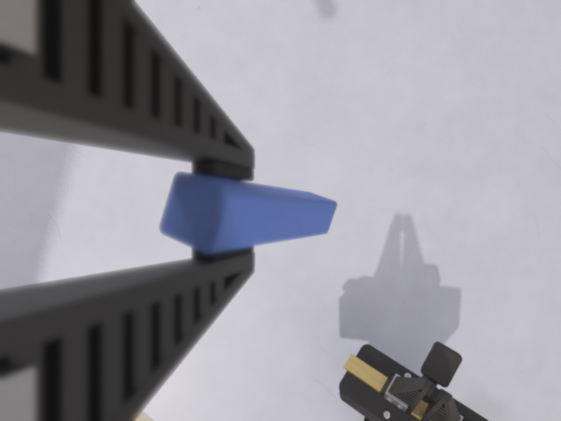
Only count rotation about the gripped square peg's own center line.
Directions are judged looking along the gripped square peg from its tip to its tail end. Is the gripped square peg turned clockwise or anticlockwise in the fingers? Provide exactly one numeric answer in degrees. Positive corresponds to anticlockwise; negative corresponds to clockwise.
20
